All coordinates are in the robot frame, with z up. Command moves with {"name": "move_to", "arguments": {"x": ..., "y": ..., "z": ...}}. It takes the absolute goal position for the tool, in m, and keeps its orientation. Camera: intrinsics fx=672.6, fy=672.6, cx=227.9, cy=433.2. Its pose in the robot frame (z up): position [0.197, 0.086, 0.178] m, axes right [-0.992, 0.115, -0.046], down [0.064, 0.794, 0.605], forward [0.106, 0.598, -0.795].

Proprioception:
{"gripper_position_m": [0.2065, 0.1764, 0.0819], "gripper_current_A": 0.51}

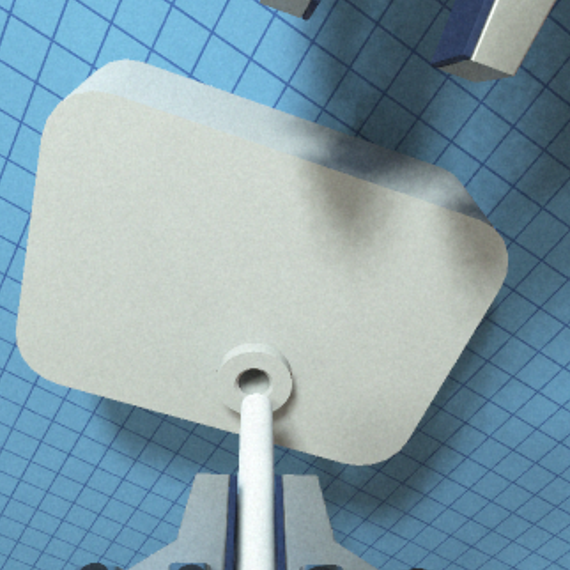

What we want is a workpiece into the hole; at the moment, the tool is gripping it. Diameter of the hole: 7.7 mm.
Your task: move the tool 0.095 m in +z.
{"name": "move_to", "arguments": {"x": 0.2065, "y": 0.1764, "z": 0.1769}}

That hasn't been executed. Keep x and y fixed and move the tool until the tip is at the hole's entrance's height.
{"name": "move_to", "arguments": {"x": 0.2065, "y": 0.1764, "z": 0.0736}}
